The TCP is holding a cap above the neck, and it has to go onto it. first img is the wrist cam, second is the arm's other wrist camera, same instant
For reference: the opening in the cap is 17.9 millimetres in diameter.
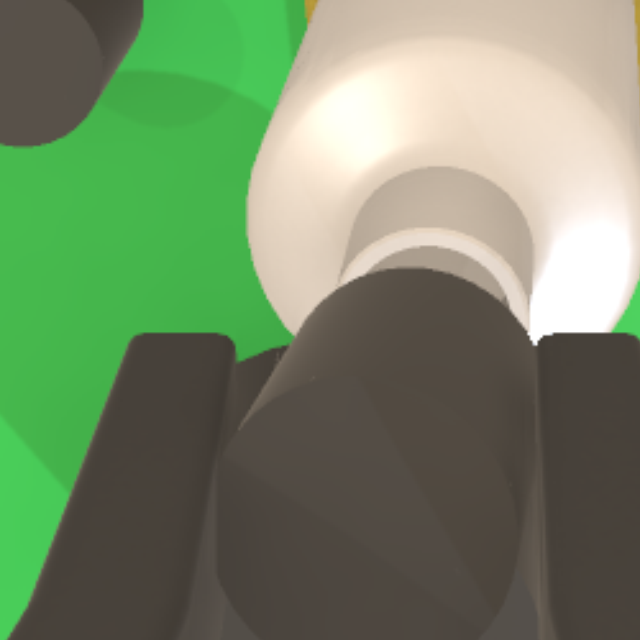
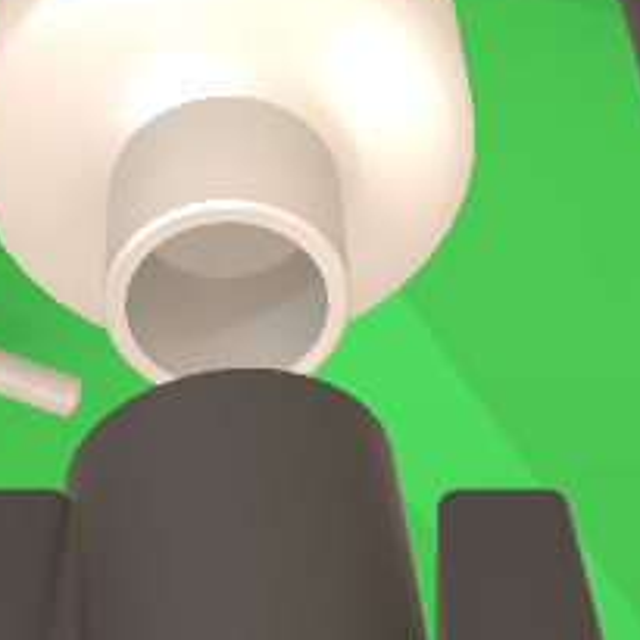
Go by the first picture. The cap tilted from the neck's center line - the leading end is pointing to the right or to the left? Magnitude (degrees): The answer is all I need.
right, 5 deg
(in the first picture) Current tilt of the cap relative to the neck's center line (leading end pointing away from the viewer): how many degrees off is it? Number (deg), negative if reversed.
8
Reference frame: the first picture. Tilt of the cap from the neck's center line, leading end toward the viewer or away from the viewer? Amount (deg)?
away, 8 deg
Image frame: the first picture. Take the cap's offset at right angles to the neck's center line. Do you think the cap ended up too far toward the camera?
Yes
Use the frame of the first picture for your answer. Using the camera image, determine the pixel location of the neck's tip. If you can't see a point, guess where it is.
(430, 321)
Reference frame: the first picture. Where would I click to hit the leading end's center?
(415, 398)
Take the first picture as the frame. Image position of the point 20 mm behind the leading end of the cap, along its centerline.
(370, 508)
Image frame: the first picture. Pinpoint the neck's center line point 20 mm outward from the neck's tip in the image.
(410, 448)
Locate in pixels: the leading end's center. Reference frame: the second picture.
(230, 481)
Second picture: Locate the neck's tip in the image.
(227, 306)
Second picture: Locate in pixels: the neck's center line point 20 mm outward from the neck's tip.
(231, 510)
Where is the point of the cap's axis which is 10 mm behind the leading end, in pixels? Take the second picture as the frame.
(244, 614)
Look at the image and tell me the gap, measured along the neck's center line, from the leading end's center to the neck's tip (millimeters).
16 mm
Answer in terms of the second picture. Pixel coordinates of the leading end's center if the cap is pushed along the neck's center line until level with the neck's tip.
(227, 325)
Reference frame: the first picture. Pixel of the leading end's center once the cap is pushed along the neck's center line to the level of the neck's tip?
(430, 303)
